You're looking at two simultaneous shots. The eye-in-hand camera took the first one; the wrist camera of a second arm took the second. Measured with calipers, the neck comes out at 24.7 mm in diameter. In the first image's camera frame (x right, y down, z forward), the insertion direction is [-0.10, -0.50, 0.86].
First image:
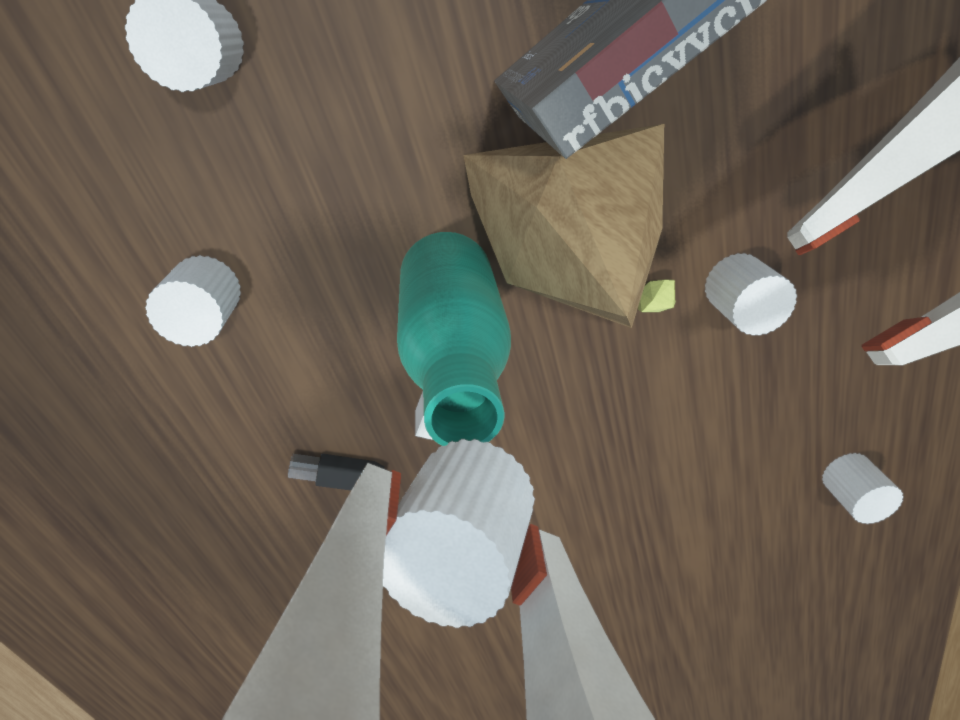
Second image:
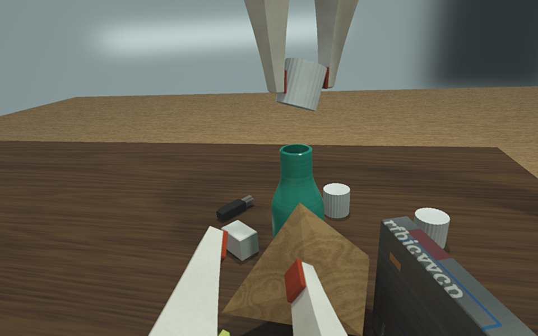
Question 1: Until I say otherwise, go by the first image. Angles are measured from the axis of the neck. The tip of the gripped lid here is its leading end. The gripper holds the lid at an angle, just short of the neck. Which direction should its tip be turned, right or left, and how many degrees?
Left, 19 degrees

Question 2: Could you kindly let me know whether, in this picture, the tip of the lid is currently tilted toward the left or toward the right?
The tip is tilted toward the right.

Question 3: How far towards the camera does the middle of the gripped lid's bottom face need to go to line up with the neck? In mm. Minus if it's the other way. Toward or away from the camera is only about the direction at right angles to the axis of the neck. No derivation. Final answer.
-0.9

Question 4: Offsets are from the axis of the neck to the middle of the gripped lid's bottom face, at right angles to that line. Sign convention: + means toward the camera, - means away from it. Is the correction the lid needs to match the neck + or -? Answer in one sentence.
The correction is -.

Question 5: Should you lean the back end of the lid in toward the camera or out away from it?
away

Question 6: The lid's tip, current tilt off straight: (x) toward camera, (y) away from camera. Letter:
y
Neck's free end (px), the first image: x=464, y=419
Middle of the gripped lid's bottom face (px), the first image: x=476, y=491
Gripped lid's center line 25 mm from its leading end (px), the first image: x=447, y=555
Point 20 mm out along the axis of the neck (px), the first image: x=470, y=462
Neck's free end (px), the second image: x=295, y=148
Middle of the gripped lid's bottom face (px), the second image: x=295, y=106
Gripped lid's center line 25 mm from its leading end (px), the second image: x=304, y=71
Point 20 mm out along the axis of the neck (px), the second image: x=295, y=123
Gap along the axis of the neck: 32.7 mm
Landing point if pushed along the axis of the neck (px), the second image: x=296, y=149
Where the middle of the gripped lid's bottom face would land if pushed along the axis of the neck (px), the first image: x=466, y=416
